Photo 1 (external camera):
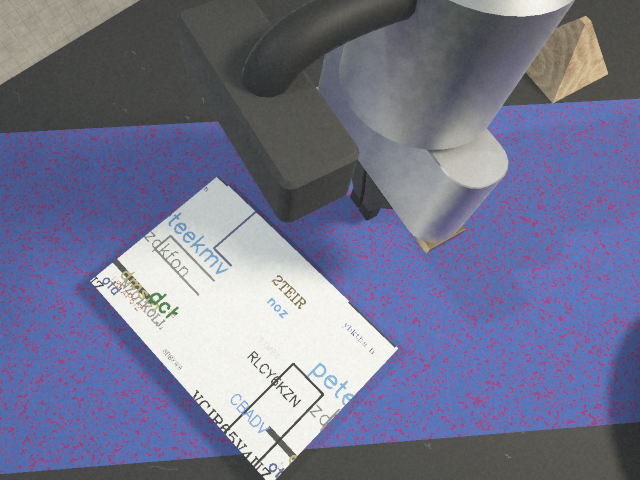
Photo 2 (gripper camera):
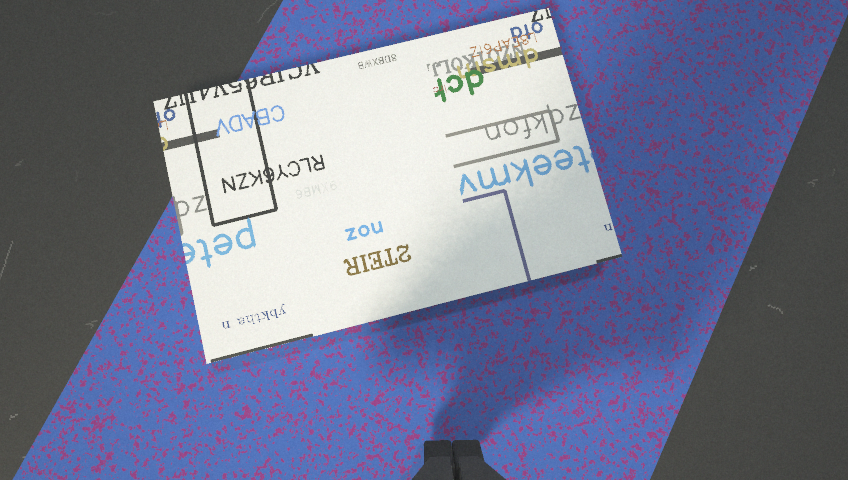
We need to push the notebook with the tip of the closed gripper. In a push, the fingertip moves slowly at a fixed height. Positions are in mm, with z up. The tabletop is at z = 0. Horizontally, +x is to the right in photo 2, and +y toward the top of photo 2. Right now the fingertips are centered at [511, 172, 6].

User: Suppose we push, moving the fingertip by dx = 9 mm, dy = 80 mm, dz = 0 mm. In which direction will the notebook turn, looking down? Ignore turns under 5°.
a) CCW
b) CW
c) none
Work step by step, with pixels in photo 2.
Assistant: The push goes from [451, 451] to [473, 221].
In photo 2, it goes mostly up.
The center of mass is at [386, 182].
The push's line passes right of the center of mass.
Pushing up, right of the center of mass, turns it counterclockwise.
Answer: a
